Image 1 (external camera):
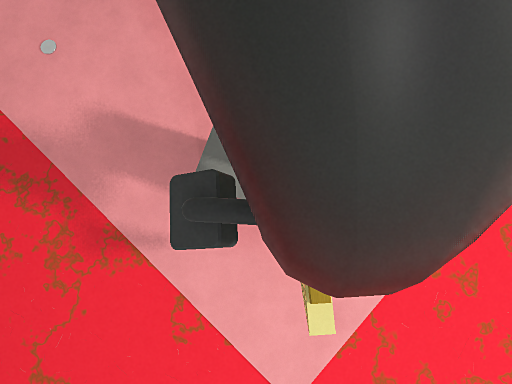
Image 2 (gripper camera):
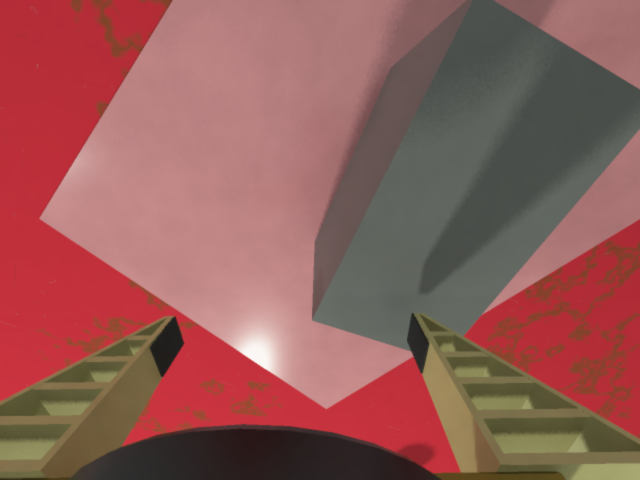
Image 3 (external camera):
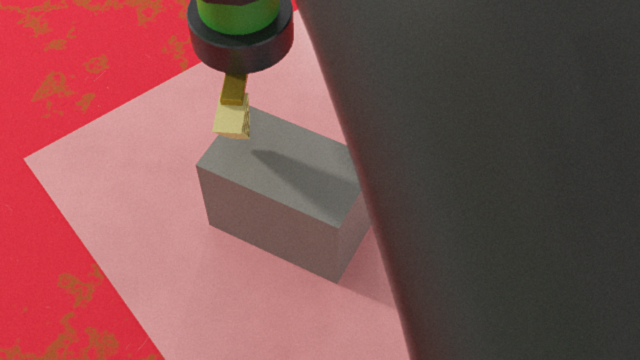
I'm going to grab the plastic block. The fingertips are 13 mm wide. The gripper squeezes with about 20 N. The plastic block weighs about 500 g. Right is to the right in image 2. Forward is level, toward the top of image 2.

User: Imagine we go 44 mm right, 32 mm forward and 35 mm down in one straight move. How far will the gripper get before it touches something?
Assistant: About 18 mm
